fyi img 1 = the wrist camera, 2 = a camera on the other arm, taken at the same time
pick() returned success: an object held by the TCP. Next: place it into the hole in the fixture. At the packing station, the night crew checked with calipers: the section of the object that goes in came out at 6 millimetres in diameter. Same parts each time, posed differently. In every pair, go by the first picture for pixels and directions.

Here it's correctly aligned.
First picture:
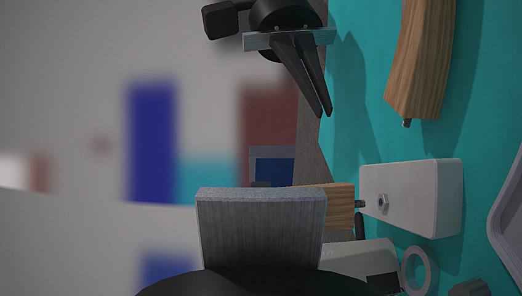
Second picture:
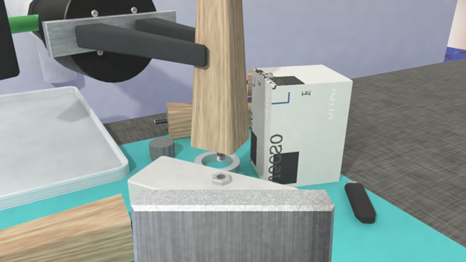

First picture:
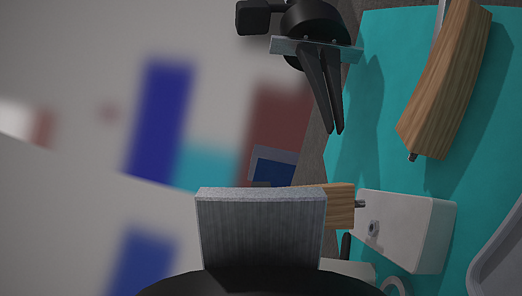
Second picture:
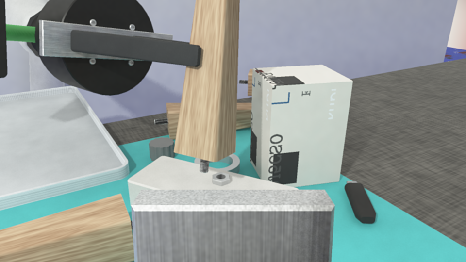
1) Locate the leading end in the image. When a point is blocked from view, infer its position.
(364, 203)

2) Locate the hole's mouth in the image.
(371, 227)

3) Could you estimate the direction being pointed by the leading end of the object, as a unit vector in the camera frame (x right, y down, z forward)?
[1.00, 0.00, 0.00]

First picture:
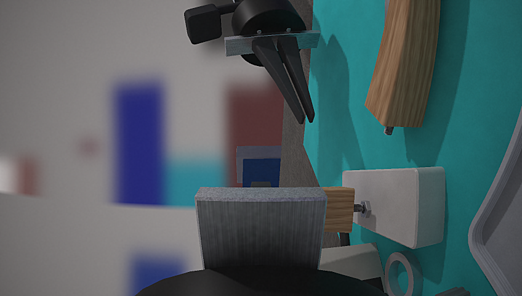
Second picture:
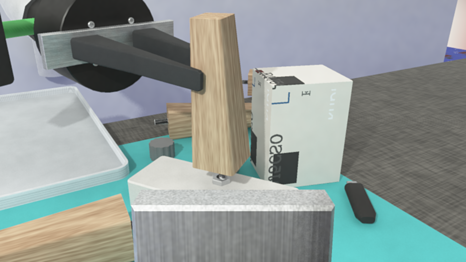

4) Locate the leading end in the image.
(361, 208)

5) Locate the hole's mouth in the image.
(363, 209)

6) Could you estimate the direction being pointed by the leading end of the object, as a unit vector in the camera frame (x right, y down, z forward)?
[1.00, 0.06, 0.07]

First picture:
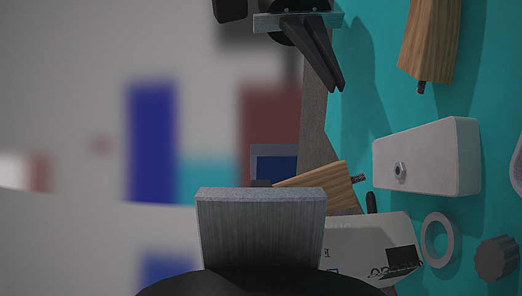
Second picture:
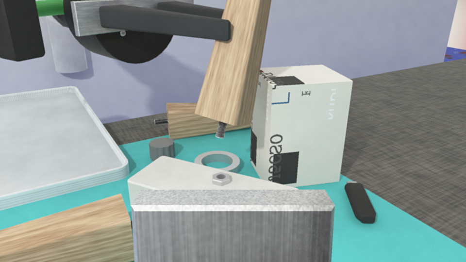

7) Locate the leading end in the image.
(364, 176)

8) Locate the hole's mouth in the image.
(397, 170)

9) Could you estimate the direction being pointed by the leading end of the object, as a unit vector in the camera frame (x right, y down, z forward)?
[0.96, -0.28, -0.08]

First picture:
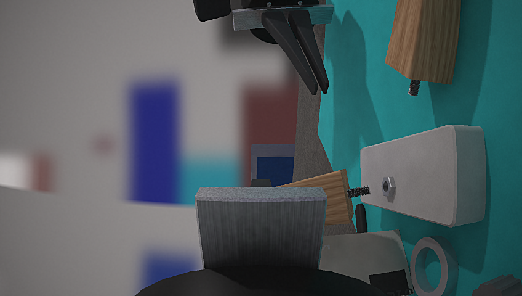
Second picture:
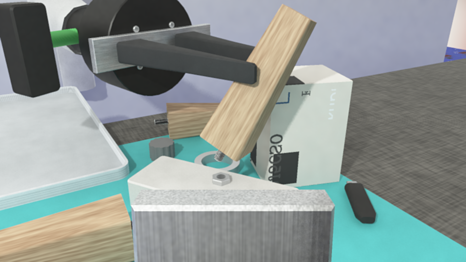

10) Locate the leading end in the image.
(369, 189)

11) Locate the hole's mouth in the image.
(385, 186)

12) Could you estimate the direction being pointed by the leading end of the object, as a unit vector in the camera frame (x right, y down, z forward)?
[0.89, -0.22, -0.40]

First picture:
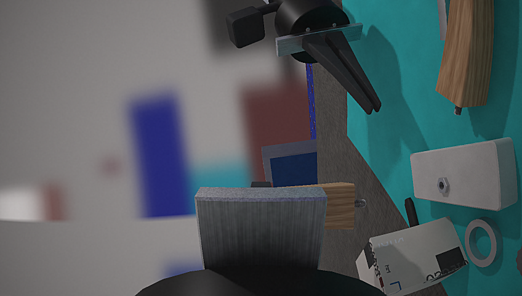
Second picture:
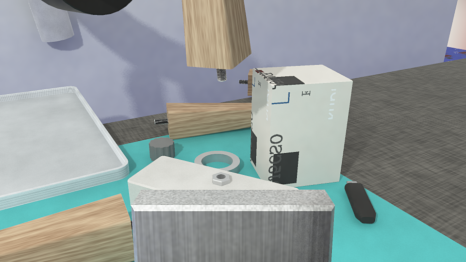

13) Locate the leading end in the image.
(364, 203)

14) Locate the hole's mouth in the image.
(441, 185)

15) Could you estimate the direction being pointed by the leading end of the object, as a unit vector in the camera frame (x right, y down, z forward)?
[1.00, 0.00, 0.00]
